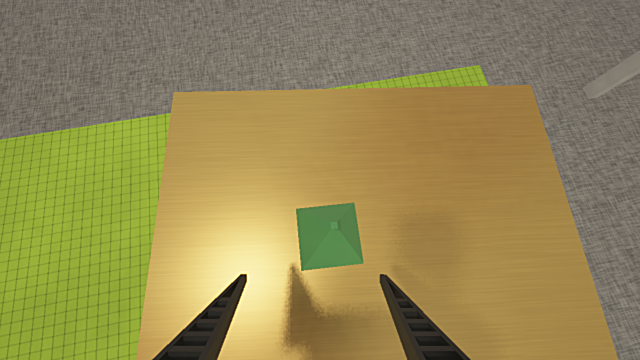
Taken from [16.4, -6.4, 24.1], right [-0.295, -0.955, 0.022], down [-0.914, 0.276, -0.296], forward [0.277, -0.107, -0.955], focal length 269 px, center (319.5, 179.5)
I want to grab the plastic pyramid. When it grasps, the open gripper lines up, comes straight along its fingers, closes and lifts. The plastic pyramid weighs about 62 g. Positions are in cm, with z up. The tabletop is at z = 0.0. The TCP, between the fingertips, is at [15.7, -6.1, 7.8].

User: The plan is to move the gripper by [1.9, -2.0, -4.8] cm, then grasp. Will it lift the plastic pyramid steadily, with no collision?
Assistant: Yes

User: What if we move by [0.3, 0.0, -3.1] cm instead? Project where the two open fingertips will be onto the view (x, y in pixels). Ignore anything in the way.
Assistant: [256, 269] and [367, 270]

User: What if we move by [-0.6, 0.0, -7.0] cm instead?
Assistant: [269, 280] and [362, 281]

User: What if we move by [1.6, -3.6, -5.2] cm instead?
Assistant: [303, 238] and [399, 239]

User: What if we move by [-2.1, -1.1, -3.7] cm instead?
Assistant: [282, 301] and [392, 301]
